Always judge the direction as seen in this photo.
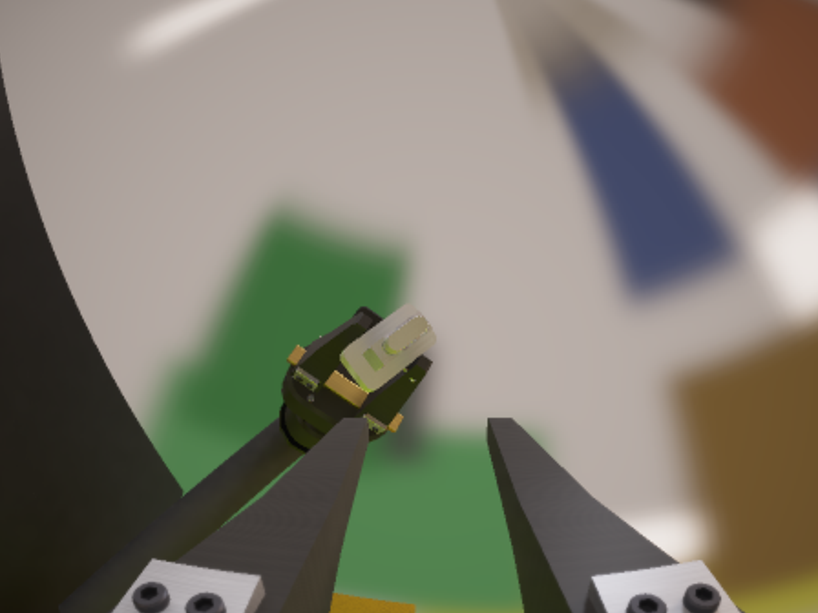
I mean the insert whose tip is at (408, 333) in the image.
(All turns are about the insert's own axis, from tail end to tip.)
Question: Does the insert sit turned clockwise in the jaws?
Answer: yes
